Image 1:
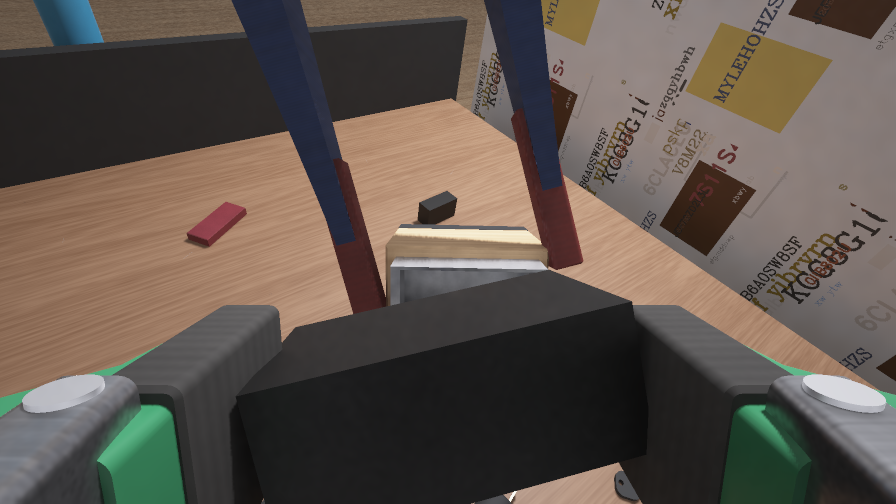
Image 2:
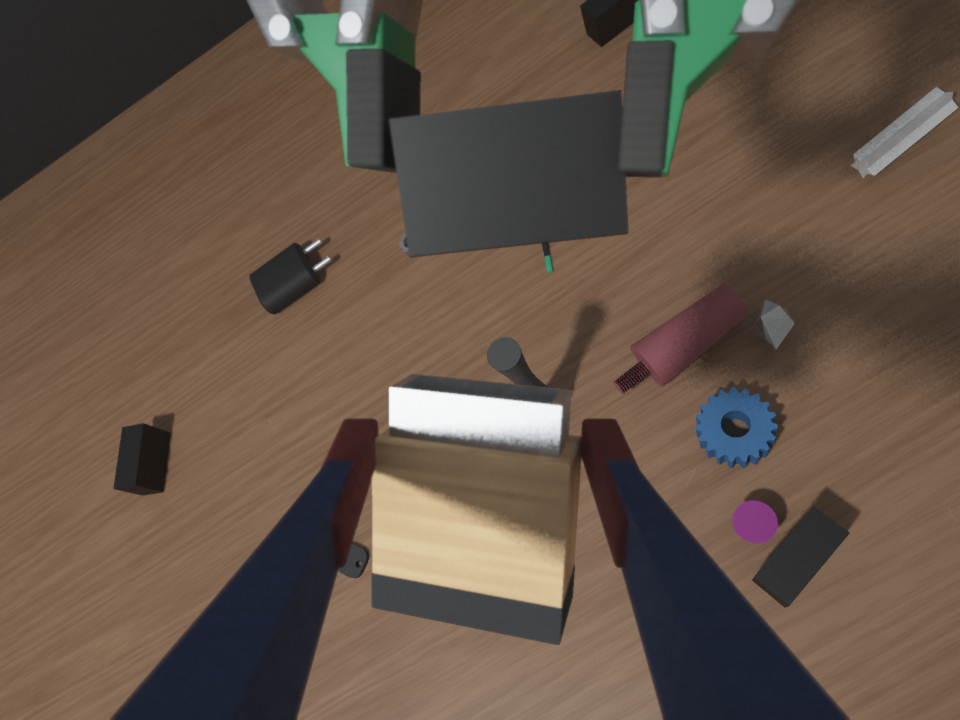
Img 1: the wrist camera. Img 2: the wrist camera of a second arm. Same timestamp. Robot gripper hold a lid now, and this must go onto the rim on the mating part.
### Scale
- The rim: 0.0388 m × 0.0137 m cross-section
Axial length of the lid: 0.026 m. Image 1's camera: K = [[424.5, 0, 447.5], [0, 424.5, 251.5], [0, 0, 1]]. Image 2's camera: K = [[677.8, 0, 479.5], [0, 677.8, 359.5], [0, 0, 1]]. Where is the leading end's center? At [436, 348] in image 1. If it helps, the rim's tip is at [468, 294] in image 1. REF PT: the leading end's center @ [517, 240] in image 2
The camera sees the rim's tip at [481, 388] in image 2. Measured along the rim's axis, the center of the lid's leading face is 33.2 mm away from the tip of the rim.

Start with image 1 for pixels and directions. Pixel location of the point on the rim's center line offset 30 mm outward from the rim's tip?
[476, 344]

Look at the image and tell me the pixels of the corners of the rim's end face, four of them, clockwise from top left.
[390, 266], [548, 269], [544, 322], [390, 319]

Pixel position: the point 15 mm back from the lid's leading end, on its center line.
[447, 384]

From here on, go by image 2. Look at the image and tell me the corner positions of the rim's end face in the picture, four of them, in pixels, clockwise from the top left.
[389, 387], [412, 373], [571, 389], [561, 406]

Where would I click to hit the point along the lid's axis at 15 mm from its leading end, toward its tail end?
[510, 166]

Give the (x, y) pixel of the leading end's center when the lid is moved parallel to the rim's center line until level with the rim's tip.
[511, 392]

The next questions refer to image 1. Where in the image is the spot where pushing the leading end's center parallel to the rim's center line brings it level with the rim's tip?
[440, 292]

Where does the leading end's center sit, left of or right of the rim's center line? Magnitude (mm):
7.0 mm left

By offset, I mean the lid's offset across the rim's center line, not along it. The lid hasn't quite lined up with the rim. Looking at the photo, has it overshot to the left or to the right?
It has overshot to the left.

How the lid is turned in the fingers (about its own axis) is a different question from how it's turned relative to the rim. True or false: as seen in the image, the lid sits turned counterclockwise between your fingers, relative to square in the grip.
True

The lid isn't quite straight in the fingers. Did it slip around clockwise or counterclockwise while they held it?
It slipped around counterclockwise, 12 degrees.

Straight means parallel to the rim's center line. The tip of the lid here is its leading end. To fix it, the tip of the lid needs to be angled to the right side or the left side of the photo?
It needs to be angled to the right side.

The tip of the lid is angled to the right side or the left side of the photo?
It is angled to the left side.

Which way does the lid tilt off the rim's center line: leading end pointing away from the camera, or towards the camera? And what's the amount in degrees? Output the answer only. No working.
6 deg away

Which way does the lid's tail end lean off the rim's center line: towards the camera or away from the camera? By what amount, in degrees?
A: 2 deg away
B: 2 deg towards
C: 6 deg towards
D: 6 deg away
C

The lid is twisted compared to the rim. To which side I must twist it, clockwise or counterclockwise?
Clockwise

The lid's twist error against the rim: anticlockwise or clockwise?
The twist error is anticlockwise.

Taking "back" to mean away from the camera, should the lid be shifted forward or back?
back

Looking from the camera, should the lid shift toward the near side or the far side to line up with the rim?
Far side

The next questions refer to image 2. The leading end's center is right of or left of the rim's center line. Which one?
Right

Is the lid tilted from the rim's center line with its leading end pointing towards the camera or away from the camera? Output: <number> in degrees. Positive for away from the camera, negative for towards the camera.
4

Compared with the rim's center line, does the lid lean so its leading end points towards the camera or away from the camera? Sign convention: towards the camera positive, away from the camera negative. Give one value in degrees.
-4
